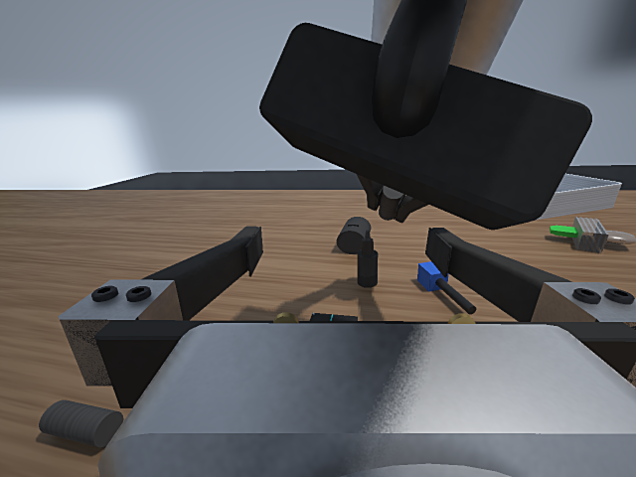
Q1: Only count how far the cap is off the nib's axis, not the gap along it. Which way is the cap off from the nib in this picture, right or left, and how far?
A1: Right, 15.5 mm
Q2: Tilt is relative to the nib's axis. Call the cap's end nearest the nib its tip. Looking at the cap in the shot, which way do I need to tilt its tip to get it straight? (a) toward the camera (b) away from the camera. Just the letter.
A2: a
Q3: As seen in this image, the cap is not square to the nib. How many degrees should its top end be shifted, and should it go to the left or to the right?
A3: 5 degrees, to the left
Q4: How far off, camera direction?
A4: 3.5 mm too far from the camera.
